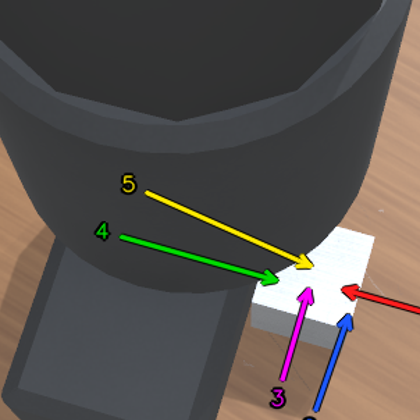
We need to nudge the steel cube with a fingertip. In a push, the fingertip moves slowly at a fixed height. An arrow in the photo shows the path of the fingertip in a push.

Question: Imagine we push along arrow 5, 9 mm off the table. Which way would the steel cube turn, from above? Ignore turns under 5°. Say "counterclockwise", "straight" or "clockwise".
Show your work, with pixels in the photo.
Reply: The push goes from (147, 192) to (309, 265).
In the photo, it goes mostly right.
The center of mass is at (311, 283). Projected to the push's height, it's at (310, 287).
The push's line passes above the center of mass.
Pushing right, above the center of mass, turns it clockwise.
Answer: clockwise
